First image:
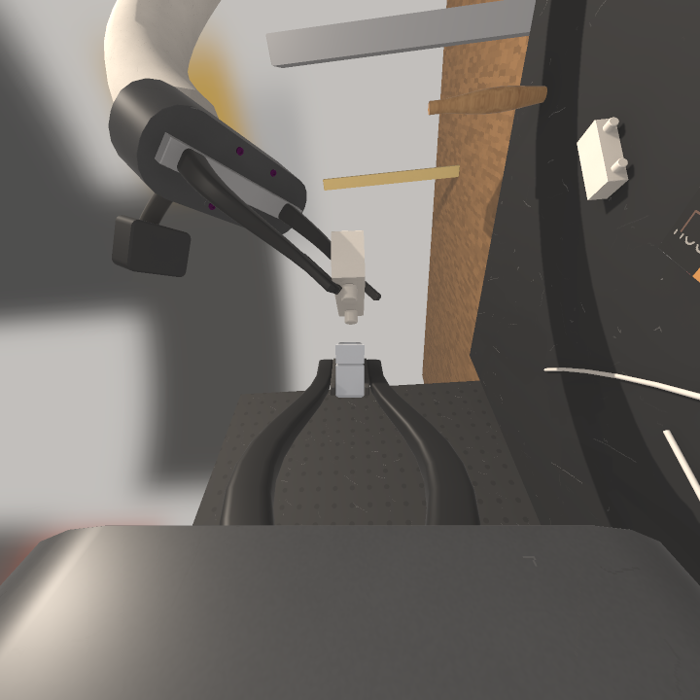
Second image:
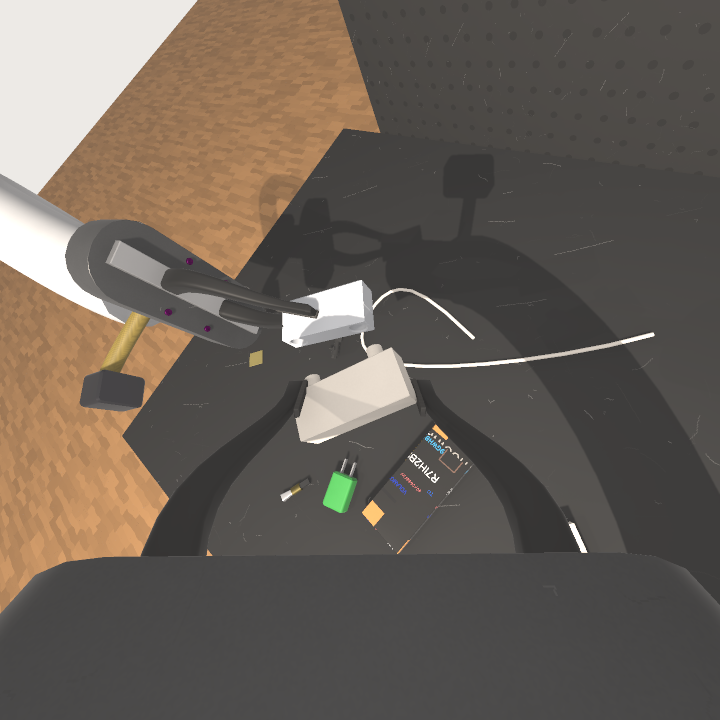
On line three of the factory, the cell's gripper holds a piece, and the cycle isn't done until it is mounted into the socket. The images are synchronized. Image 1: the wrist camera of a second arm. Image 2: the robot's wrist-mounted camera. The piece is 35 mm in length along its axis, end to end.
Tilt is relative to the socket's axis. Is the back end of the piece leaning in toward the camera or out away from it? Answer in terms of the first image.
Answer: away
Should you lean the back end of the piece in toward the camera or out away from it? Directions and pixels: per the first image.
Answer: toward
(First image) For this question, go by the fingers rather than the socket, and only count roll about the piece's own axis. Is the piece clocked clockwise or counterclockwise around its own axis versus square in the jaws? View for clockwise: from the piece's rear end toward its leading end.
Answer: counterclockwise
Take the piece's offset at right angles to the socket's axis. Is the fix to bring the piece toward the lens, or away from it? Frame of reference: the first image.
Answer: Toward the lens, 8.7 mm.
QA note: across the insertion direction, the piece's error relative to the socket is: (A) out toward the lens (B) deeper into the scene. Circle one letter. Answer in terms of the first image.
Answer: B
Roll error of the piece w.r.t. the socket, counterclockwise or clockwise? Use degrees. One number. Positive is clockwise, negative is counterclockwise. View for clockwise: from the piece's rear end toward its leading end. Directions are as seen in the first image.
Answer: 1
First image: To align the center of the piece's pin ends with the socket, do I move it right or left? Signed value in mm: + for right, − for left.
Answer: -0.2
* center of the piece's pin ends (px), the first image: [350, 312]
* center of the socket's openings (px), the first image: [349, 343]
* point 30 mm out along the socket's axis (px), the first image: [349, 290]
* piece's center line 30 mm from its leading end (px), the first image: [349, 266]
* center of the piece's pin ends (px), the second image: [341, 362]
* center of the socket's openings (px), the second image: [327, 335]
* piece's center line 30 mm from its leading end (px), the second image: [356, 412]
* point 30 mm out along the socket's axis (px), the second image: [328, 385]
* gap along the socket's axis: 18.1 mm
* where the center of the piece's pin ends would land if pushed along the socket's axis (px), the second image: [340, 332]
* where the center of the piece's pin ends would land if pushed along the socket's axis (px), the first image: [350, 342]
